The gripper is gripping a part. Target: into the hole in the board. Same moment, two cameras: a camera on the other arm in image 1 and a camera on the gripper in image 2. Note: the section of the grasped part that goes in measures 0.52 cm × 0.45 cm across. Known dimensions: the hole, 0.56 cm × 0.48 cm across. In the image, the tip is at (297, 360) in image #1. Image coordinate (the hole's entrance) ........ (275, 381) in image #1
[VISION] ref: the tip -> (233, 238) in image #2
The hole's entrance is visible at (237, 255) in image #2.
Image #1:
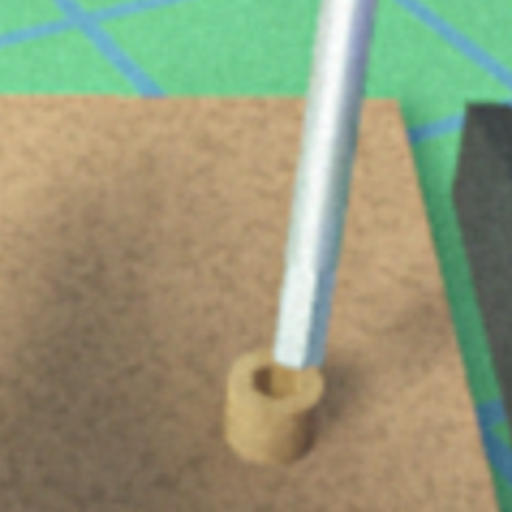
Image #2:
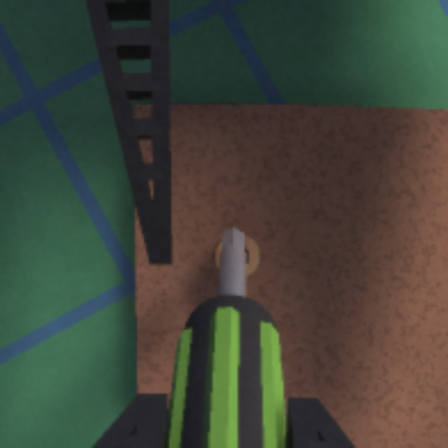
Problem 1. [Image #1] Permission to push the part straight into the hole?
No. Tilt the part's back end 3 degrees to the left and 23 degrees toward the viewer, pivoting on its tip. Move the part 2.0 mm to the left and 3.3 mm away from the viewer. Then guide it straight in.

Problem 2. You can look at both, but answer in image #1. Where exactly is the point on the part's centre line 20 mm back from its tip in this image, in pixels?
(326, 162)

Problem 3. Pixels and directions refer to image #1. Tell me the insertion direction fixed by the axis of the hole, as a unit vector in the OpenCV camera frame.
[0.00, 0.82, 0.57]

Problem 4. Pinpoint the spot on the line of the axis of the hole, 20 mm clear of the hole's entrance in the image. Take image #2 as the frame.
(247, 254)

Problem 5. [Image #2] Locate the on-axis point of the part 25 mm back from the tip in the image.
(231, 285)

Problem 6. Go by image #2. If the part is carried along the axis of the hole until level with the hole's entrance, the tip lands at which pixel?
(230, 239)

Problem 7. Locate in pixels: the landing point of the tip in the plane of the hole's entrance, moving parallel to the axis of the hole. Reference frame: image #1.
(293, 406)
